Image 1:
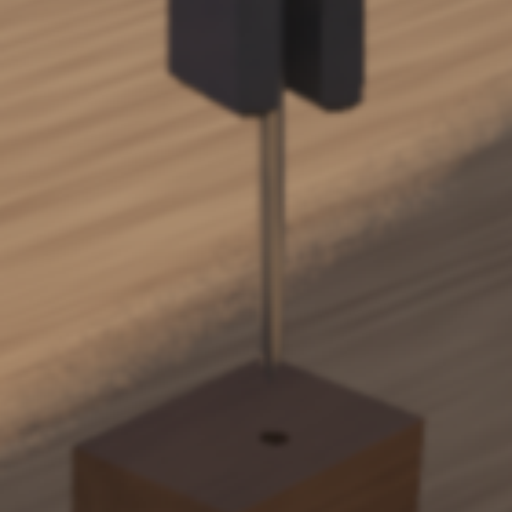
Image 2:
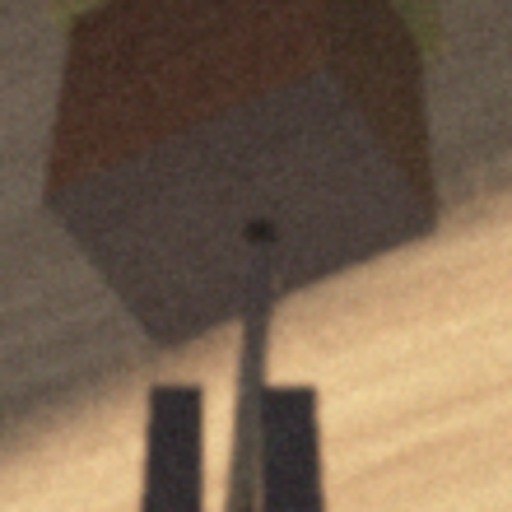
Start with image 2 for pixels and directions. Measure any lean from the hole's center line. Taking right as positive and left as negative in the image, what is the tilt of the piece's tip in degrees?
3°

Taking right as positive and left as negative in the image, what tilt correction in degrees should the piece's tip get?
-3°

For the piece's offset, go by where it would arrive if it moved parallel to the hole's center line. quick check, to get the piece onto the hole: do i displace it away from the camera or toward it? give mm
away from the camera, 2.6 mm
